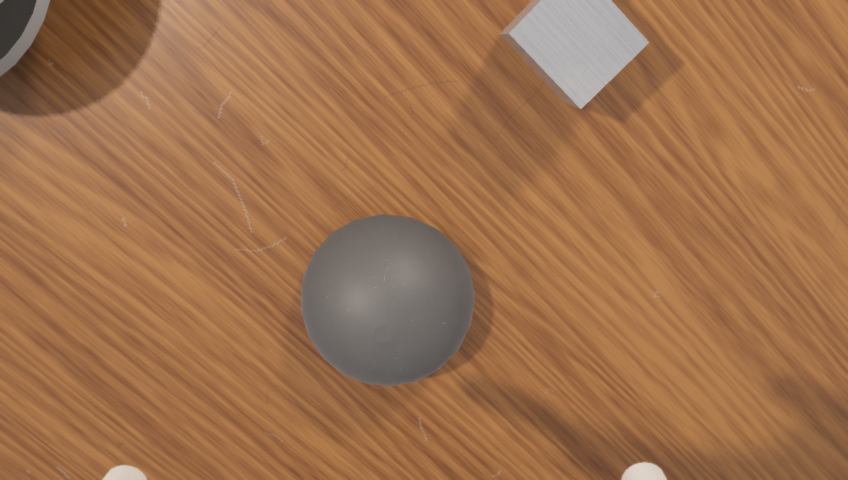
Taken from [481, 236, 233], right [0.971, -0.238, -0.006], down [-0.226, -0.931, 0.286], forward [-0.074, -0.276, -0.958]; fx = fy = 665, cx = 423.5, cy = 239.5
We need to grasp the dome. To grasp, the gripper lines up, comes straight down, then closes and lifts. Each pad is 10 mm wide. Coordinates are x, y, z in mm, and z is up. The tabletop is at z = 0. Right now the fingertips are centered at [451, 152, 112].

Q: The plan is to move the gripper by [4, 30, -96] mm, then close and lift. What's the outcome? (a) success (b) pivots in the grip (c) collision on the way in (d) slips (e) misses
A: e

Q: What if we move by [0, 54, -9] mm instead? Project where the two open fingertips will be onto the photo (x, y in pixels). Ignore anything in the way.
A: [76, 230] and [563, 226]

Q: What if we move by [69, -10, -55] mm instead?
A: [464, 342] and [809, 340]
